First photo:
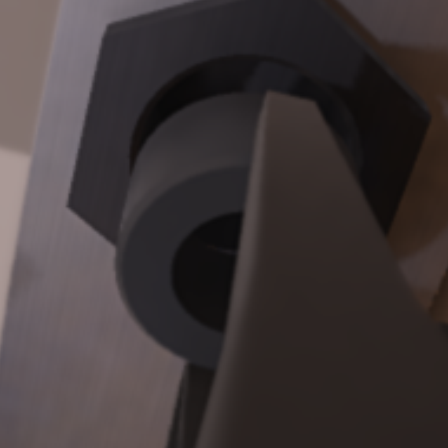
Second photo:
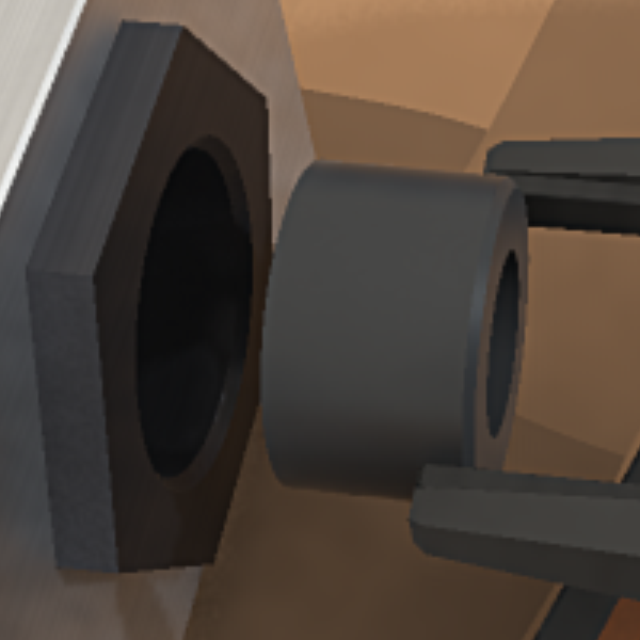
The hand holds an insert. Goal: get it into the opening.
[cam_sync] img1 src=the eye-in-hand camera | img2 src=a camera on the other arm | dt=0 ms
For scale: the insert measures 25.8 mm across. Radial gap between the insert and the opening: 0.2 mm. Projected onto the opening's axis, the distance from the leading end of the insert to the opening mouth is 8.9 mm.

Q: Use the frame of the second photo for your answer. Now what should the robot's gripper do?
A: It's lined up and straight, so push it straight in.
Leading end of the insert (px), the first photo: x=244, y=199
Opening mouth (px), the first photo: x=245, y=164
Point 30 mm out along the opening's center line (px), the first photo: x=247, y=310
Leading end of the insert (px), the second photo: x=308, y=324
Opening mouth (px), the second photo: x=199, y=314
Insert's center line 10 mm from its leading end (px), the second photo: x=434, y=337
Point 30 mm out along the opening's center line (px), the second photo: x=575, y=351
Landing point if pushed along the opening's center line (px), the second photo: x=199, y=313
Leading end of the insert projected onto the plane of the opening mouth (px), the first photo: x=244, y=164
